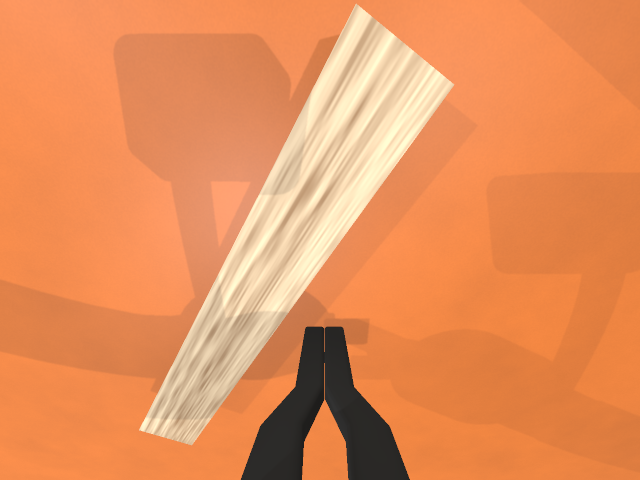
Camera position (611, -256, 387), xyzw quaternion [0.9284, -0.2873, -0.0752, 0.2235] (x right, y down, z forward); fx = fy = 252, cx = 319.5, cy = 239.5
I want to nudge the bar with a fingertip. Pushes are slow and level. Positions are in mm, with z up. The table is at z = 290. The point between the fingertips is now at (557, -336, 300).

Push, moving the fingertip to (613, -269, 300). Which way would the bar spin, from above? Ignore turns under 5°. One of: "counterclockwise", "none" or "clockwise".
counterclockwise

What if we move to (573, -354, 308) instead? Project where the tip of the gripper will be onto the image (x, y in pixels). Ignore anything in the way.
(374, 357)
